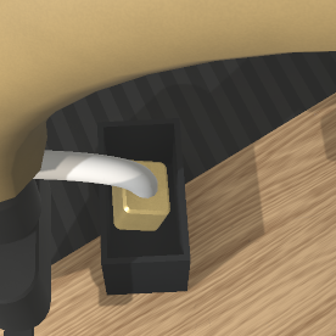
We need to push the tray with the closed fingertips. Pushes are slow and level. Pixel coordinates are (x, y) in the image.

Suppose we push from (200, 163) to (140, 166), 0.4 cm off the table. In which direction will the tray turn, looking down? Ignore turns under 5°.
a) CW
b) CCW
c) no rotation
b
